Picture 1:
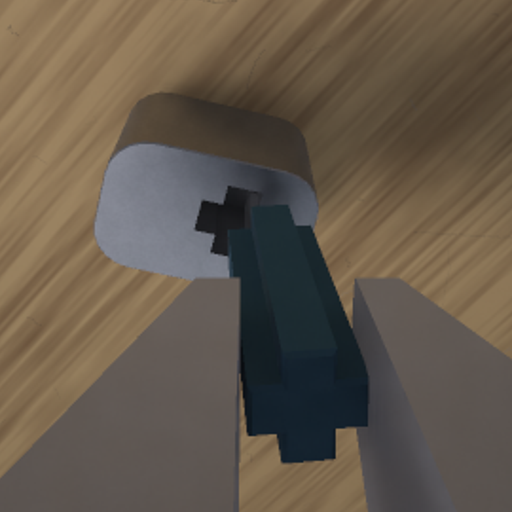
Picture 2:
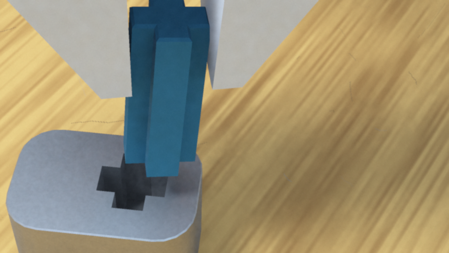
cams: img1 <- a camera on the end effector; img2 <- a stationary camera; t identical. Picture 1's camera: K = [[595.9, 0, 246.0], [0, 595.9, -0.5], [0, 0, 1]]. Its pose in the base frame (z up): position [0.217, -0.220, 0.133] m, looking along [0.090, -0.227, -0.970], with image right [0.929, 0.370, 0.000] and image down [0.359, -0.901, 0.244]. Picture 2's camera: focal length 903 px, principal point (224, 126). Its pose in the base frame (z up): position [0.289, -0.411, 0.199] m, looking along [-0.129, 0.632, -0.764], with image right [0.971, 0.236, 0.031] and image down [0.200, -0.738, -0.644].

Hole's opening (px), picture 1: (236, 223)
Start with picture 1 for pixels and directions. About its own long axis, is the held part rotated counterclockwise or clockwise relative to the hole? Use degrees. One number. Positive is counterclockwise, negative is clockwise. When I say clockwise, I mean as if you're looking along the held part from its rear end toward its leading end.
+13.9
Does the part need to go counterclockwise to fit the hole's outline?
No
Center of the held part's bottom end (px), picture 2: (158, 153)
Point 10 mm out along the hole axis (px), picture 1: (235, 255)
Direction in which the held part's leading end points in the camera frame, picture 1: [-0.09, -0.14, 0.99]
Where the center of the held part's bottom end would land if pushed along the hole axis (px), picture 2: (159, 174)
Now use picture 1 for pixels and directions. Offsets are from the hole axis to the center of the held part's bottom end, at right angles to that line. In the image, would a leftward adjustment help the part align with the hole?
Yes
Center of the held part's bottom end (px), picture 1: (269, 243)
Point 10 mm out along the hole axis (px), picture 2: (130, 155)
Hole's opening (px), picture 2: (132, 181)
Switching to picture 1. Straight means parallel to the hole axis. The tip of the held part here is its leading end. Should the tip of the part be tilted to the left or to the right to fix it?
The tip should be tilted to the right.
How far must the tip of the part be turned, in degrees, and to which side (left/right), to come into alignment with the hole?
5.5 degrees, right
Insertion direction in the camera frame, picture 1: [0.00, -0.24, 0.97]
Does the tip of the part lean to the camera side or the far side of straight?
It leans to the far side, by 6.2°.
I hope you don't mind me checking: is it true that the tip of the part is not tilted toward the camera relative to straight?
Yes
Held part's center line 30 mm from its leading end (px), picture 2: (167, 52)
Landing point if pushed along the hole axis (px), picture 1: (267, 217)
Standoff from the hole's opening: 8 mm
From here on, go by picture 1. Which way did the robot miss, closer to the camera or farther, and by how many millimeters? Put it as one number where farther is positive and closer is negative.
-1 mm
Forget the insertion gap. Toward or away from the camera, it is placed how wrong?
Too much toward the camera
